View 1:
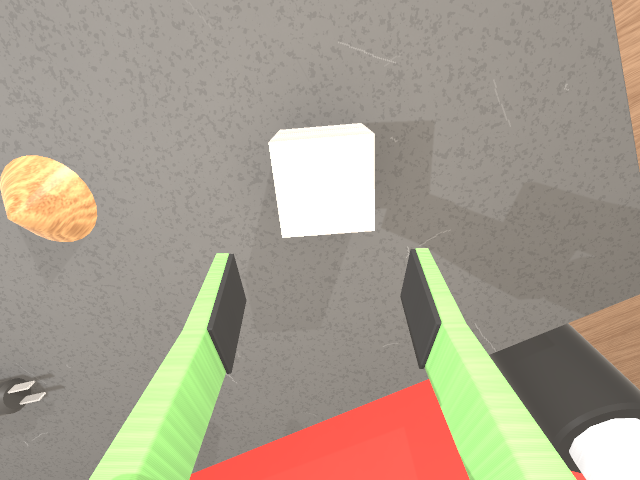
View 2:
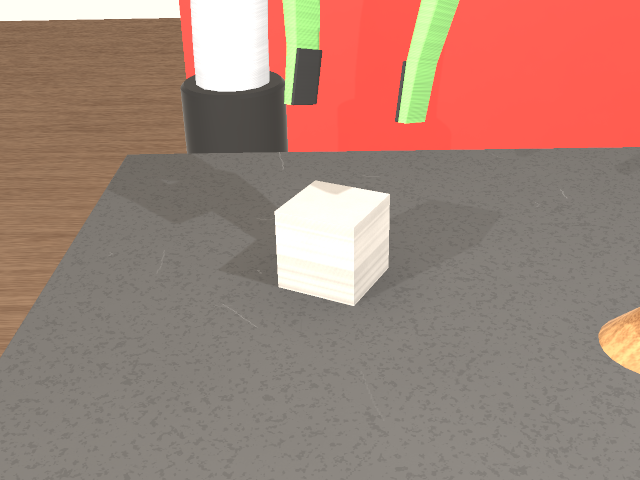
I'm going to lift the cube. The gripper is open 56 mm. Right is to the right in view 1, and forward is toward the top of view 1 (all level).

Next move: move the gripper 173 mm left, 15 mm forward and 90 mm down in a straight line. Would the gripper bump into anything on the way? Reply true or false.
true
